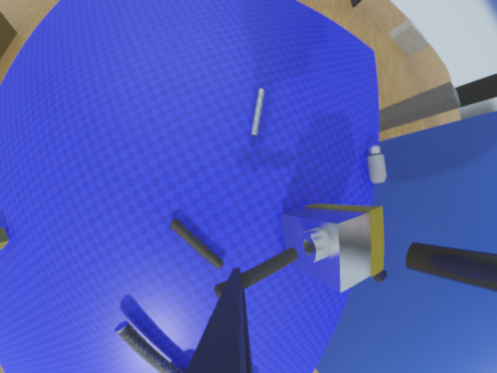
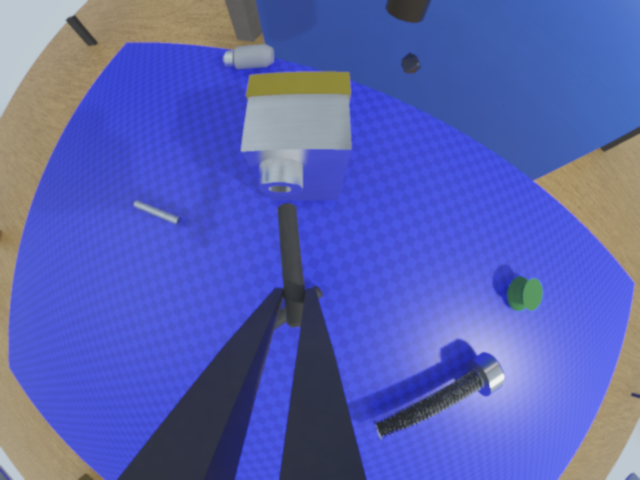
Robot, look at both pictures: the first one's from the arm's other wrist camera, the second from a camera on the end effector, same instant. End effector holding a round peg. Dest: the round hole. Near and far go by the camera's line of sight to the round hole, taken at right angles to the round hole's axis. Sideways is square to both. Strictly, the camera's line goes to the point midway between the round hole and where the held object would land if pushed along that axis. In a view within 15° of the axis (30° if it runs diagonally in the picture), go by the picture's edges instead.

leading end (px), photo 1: (294, 252)
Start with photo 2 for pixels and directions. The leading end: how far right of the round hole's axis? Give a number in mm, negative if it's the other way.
4
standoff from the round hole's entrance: 7 mm
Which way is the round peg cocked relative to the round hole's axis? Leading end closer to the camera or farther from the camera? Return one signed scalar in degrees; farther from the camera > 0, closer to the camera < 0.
13
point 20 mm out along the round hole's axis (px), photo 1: (282, 255)
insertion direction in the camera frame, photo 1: [0.95, -0.15, 0.29]
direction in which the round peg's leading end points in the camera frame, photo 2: [-0.12, -0.93, 0.34]
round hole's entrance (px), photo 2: (280, 189)
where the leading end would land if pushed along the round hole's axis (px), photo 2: (287, 192)
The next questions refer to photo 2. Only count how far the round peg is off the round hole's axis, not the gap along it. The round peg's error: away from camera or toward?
Away from the camera.
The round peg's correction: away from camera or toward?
Toward the camera.
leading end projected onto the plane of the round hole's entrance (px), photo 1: (303, 249)
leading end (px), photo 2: (286, 205)
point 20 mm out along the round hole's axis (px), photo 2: (278, 226)
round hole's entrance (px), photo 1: (307, 247)
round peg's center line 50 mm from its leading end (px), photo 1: (235, 285)
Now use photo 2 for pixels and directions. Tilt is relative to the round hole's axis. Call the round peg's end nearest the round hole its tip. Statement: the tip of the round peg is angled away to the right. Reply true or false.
false
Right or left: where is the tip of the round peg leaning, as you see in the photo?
left
